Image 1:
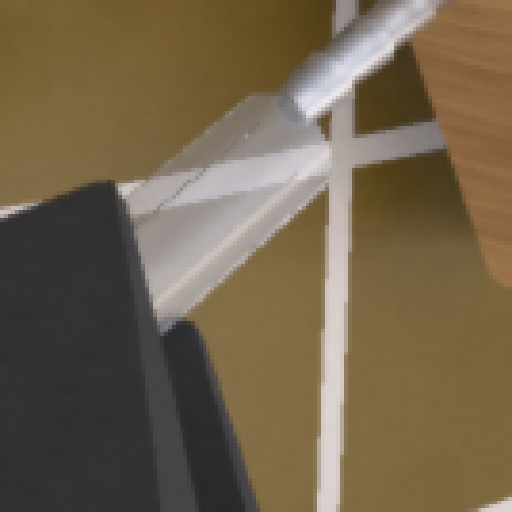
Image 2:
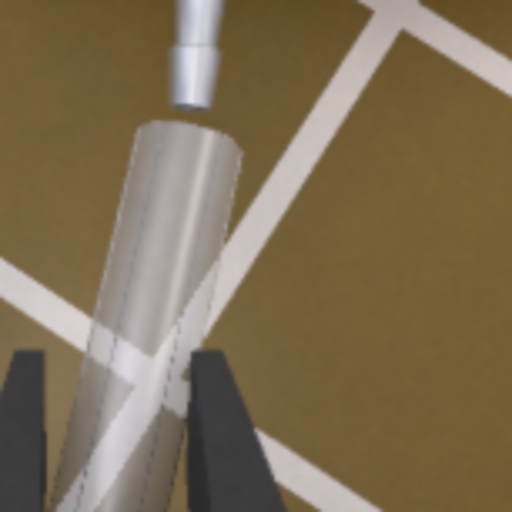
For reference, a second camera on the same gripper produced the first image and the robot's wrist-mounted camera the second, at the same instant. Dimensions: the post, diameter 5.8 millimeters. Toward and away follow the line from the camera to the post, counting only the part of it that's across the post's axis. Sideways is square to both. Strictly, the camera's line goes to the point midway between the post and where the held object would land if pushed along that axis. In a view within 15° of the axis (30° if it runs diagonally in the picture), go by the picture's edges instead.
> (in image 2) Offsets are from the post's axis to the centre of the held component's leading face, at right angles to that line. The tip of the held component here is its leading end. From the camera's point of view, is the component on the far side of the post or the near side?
The near side
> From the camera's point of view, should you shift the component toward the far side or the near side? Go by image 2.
The far side
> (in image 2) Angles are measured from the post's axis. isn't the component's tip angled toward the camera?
no
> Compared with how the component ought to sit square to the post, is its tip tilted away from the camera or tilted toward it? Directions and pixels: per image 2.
Away from the camera
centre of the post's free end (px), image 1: (288,111)
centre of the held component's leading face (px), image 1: (285,142)
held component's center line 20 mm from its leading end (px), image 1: (157,252)
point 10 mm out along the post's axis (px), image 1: (221,170)
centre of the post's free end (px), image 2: (190,108)
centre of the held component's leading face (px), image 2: (190,140)
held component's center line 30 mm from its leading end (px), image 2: (128,419)
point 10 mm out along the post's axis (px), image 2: (182,199)
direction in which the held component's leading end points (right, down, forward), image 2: [0.23, -0.91, 0.35]
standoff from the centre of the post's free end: 4.0 mm
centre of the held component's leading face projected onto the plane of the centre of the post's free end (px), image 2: (193,102)
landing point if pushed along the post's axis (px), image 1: (312,119)
